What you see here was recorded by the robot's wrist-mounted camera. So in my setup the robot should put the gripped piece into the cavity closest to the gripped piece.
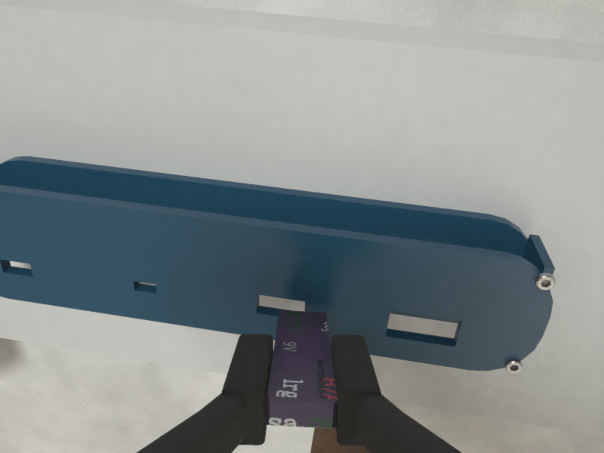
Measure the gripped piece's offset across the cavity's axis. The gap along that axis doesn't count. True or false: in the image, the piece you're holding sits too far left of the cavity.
False
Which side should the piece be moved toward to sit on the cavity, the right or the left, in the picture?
left
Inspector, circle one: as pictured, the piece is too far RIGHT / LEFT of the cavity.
Right
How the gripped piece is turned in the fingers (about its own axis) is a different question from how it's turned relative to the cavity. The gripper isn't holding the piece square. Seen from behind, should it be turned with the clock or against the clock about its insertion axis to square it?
It should be turned against the clock.
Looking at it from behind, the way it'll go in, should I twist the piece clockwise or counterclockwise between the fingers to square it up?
counterclockwise
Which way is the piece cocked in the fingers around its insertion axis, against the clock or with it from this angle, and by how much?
With the clock, 3°
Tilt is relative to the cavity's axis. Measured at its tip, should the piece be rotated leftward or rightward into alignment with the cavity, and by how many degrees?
Rightward, 4°
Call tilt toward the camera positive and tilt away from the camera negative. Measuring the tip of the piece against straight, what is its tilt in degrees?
-21°
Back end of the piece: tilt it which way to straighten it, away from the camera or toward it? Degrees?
Away from the camera, 21°
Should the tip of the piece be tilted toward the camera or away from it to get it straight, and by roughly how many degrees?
Toward the camera, 21°
